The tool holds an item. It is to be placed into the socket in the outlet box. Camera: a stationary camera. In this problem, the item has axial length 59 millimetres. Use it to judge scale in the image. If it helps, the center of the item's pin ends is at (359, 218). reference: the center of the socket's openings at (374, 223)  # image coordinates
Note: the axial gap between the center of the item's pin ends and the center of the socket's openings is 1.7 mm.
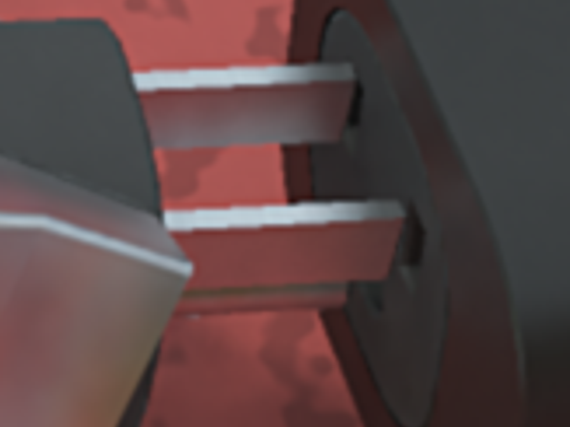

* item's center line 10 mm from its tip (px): (220, 226)
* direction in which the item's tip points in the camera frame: [0.99, -0.03, 0.15]
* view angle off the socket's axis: 74.6°
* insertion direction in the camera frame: [0.98, -0.18, 0.12]
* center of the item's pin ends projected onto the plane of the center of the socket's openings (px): (382, 214)

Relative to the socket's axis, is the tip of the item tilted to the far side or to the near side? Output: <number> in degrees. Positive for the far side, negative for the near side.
2.8

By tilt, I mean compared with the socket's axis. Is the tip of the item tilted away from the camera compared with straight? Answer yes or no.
yes

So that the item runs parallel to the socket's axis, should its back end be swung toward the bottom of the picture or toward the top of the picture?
down

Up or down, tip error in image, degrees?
Down 8.1°

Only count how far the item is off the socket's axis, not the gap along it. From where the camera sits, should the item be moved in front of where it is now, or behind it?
behind

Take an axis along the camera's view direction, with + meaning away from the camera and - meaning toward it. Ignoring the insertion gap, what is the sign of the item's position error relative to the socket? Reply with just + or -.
-

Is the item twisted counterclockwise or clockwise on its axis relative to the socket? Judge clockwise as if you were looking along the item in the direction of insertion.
counterclockwise
